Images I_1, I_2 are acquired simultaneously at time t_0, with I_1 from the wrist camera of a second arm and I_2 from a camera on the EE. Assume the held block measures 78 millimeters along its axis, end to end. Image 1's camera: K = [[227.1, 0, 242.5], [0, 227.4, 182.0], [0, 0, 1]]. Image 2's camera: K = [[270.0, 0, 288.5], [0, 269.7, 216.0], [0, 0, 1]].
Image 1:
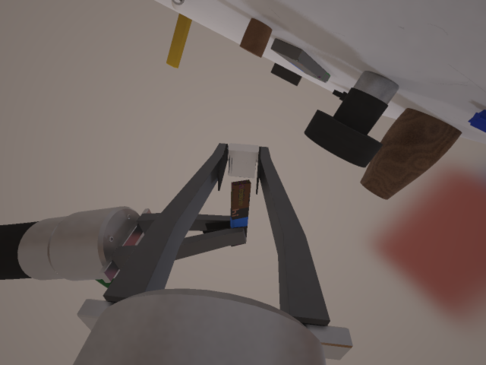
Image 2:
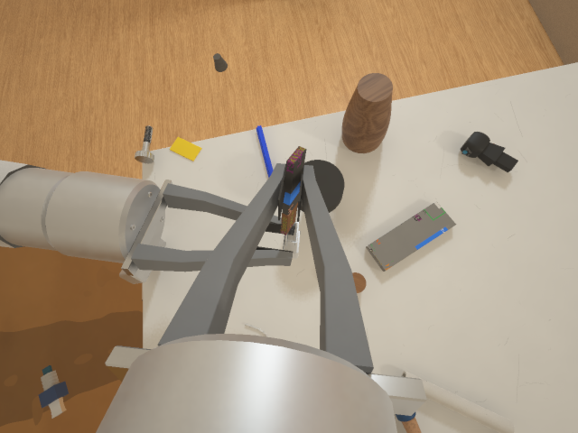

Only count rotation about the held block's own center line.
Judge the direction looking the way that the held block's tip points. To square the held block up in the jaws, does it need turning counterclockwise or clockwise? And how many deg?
23 degrees counterclockwise
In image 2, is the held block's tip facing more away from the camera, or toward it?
Away
